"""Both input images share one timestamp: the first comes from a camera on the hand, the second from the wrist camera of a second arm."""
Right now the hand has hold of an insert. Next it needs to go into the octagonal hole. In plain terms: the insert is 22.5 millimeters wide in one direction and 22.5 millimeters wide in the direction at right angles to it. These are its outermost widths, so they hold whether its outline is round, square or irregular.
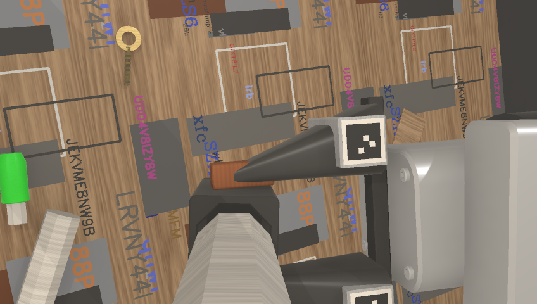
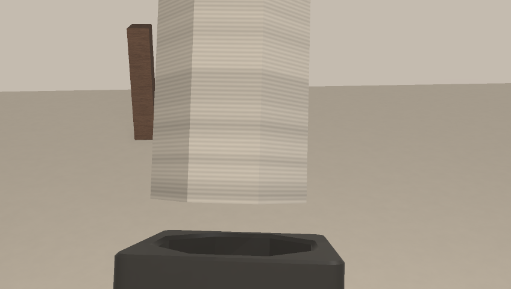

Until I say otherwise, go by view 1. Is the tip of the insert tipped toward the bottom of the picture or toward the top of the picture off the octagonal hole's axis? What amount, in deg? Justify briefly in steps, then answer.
Tip at [233, 248]
30 mm back along its center line: [232, 276]
If it were straight, that would be at [233, 277]
The difference has a component of 0.3 px toward the top of the picture
At about 3.88 px/mm, that's 0.3 / 3.88 = 0.1 mm
Its rear end leans asin(0.1 / 30) = 0° that way
So: 0°
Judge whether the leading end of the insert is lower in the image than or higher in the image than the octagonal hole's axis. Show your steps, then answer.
Tip at [233, 248], octagonal hole at [233, 240]
Gap along the axis ≈ 6.5 mm
Pushed straight in, it lands at [233, 244]
Its miss has a component of 3.4 px toward the bottom of the picture
Scale that way ≈ 3.05 px/mm
Offset = 3.4 / 3.05 = 1.1 mm
So: lower
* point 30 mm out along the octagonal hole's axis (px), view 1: [233, 265]
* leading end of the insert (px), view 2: [230, 199]
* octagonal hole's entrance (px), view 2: [237, 242]
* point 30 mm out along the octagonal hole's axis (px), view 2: [242, 48]
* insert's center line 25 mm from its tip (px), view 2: [235, 38]
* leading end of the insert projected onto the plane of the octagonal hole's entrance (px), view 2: [229, 242]
